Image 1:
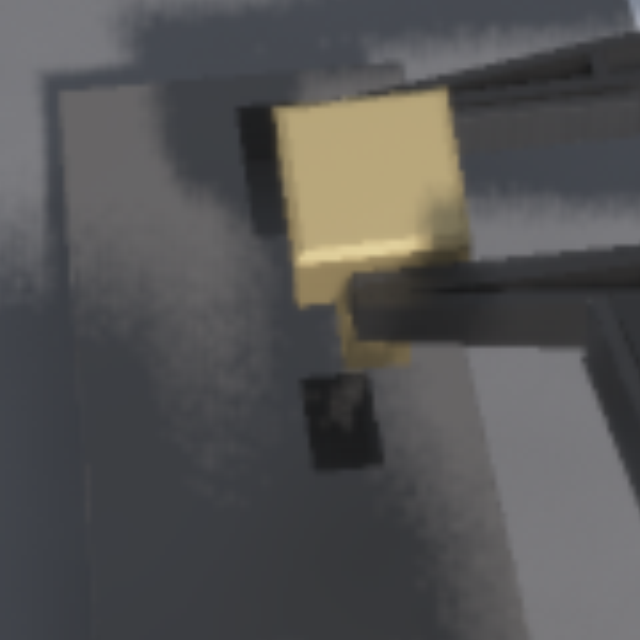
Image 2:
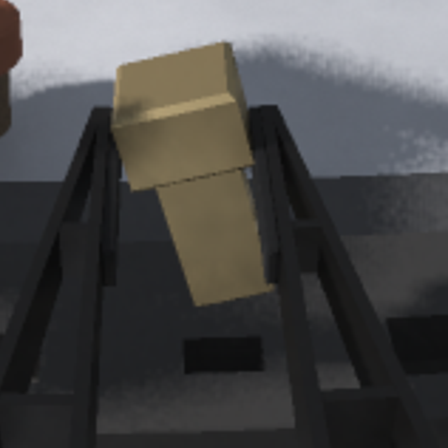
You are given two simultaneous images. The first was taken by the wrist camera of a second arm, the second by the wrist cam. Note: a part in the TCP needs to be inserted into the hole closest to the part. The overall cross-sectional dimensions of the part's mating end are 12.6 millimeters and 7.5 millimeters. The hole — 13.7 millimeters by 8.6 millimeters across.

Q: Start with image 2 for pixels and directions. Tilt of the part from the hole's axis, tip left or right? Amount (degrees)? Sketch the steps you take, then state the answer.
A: Tip at (234, 288)
30 mm back along its center line: (188, 133)
If it were straight, that would be at (238, 134)
The difference has a component of 51.0 px left
At about 6.9 px/mm, that's 51.0 / 6.9 = 7.4 mm
Its top leans asin(7.4 / 30) = 14° that way, so its tip points right
=> right, 14°
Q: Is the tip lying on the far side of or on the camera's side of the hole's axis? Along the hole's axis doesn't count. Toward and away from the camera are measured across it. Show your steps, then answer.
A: Image 2: tip at (234, 288), hole at (223, 354)
Image 1: tip at (370, 319), hole at (341, 421)
Let g be the gap along the axis, d the offset away from image 2's camera, and s the offset to the right in image 2
s ≈ 1.5 mm
In image 2 it looks 10.8 mm out along the axis: 0.7 g + 0.71 d = 10.8
In image 1 it looks 2.9 mm across the axis (right is positive): -1.0 d - 0.09 s = 2.9
Solving: g = 18.5 mm, d = -3.0 mm
=> camera's side
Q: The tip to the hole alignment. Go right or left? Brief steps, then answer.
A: Tip at (234, 288), hole at (223, 354)
Gap along the axis ≈ 18.5 mm
Pushed straight in, it lands at (232, 367)
Its miss has a component of 9.1 px right
Scale that way ≈ 5.89 px/mm
Offset = 9.1 / 5.89 = 1.5 mm
=> left
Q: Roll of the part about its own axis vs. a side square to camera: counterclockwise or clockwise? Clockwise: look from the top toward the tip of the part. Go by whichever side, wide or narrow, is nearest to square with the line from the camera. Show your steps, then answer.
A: Across its tip, its midline runs from (201, 294) to (267, 281)
Square to the camera, that would run from (202, 297) to (267, 278)
So it's rolled about 8° clockwise
=> clockwise
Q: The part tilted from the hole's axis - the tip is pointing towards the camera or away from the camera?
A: towards
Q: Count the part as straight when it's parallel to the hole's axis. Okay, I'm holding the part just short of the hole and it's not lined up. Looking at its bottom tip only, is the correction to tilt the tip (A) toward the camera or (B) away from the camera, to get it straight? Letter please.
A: B
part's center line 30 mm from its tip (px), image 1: (371, 210)
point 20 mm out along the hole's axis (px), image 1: (345, 323)
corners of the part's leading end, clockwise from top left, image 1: (339, 279), (387, 273), (400, 360), (351, 365)
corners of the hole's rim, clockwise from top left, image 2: (182, 338), (261, 336), (265, 371), (184, 373)
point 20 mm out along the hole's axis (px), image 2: (225, 268)
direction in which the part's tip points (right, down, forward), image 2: [0.23, 0.90, 0.37]
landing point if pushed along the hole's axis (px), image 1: (365, 409)
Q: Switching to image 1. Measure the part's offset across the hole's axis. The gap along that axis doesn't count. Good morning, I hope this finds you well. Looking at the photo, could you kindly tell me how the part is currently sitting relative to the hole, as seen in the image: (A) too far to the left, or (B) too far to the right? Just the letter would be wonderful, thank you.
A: B
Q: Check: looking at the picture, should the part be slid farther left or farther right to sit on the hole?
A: Farther left
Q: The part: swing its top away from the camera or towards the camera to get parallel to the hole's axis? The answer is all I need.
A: away
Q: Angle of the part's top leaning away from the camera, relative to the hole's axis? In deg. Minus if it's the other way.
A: -14
